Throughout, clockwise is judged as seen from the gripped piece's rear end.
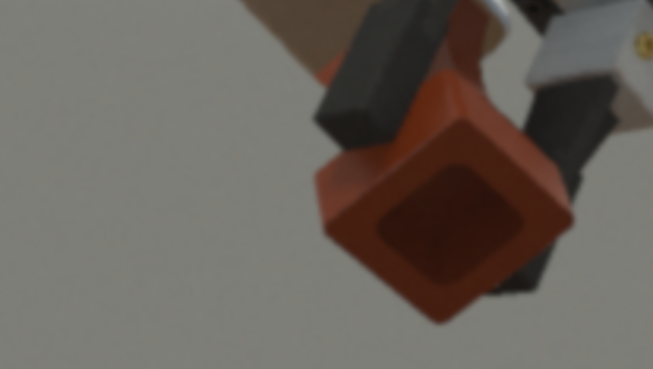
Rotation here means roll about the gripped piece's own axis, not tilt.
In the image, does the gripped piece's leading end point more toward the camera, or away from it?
Toward
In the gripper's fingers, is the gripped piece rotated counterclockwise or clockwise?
Clockwise
